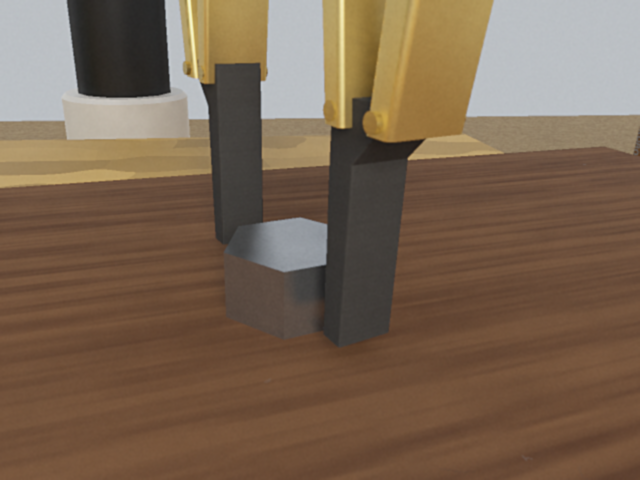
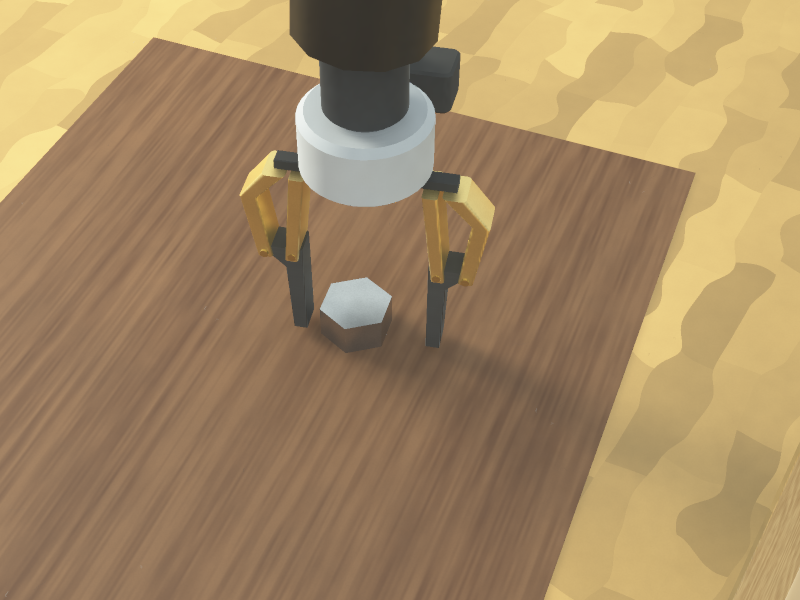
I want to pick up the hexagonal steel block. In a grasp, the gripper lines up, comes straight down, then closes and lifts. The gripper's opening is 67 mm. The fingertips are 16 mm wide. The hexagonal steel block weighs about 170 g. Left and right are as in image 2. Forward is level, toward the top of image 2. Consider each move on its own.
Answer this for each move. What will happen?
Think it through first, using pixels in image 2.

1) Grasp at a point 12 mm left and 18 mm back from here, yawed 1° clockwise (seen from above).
Open fingertips: [287, 341] and [406, 361]
Their height above the table: 5 mm
Way in: clear.
The fingers overlap it by 15 mm from their tips.
They only catch its edge, so the first finger pushes it aside.
Answer: A finger catches its edge, and pushes it aside.

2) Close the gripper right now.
Open fingertips: [311, 317] and [427, 335]
Their height above the table: 5 mm
Way in: clear.
The fingers overlap it by 15 mm from their tips.
Width at the pads: 35 mm
Once gripped, the pads press on it head-on.
Weight: about 170 g
Center of mass: [356, 314], 3 mm horizontally from the middle of where it's gripped
The pads can hold that.
Answer: It's held firmly, and lifts cleanly.
